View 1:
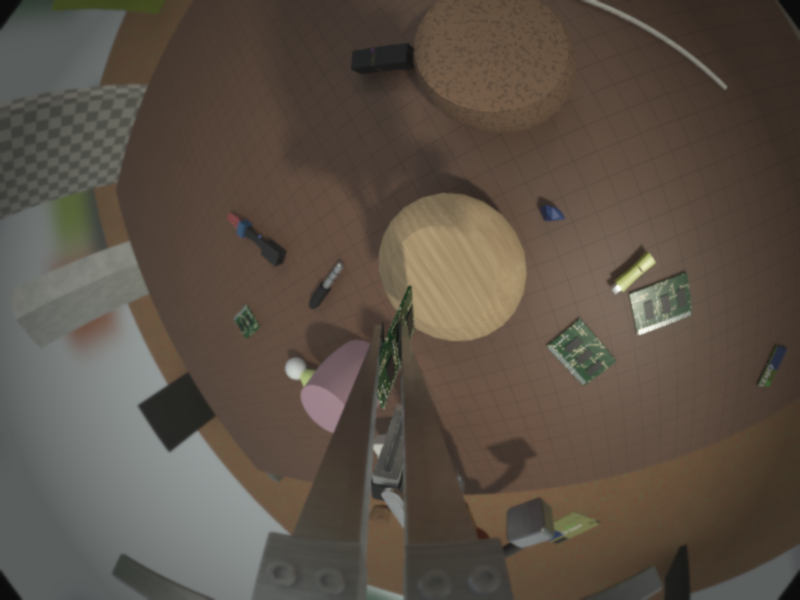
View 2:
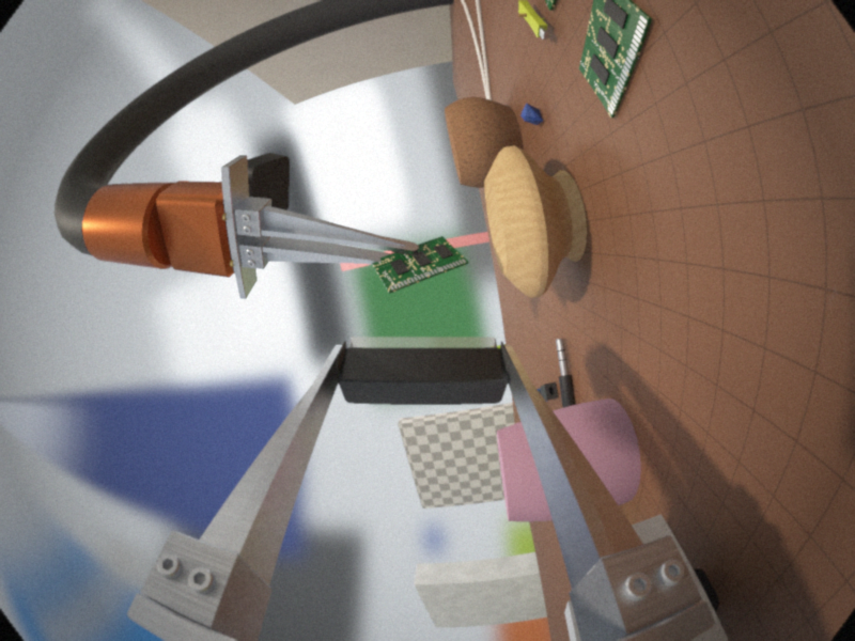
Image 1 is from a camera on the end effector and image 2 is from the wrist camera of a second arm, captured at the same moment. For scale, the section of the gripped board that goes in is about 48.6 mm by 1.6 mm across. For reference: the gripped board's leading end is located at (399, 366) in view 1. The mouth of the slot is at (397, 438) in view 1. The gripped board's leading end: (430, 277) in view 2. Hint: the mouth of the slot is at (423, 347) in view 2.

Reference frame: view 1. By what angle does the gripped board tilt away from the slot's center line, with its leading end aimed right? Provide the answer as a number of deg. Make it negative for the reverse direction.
5
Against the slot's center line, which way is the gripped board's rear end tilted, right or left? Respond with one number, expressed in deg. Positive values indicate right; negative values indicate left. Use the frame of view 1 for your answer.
-5
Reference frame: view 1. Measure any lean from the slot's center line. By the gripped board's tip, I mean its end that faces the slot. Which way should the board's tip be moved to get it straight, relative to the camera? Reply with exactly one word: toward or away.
toward
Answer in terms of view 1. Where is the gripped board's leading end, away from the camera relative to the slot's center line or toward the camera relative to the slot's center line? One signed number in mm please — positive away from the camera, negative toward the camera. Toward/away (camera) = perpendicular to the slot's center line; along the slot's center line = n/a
3
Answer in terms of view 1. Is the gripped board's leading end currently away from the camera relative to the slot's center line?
yes
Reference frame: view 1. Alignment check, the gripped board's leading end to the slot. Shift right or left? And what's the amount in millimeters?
0 mm
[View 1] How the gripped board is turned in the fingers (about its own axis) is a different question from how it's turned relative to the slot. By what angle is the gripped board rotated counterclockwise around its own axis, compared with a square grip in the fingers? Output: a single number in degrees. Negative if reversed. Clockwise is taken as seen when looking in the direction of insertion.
-18
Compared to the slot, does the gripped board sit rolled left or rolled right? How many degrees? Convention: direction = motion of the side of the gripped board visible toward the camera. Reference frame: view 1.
left, 7°
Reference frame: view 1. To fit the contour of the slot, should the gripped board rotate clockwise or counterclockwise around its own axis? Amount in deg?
counterclockwise, 7°
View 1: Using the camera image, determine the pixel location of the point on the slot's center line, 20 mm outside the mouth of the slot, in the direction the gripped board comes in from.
(397, 414)
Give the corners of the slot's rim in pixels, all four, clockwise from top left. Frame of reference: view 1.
(402, 409), (408, 410), (390, 472), (383, 470)
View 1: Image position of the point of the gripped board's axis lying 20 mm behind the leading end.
(395, 343)
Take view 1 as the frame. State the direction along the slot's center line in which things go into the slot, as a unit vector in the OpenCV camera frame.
[-0.02, 0.92, 0.38]
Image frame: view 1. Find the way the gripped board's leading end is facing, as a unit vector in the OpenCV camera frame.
[0.08, 0.69, 0.72]
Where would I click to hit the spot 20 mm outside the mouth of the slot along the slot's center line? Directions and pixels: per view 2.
(423, 315)
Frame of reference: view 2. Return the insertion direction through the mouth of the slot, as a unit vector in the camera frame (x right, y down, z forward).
[0.00, 0.69, -0.72]
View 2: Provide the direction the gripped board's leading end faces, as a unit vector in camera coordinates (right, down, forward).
[0.41, 0.63, -0.66]
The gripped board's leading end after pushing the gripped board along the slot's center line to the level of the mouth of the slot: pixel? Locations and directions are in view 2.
(431, 347)
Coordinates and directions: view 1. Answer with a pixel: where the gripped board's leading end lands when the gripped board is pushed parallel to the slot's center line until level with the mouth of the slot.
(398, 433)
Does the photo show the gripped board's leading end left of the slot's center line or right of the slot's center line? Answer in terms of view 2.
right
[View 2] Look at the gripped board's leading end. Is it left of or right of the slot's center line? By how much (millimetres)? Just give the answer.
right, 3 mm
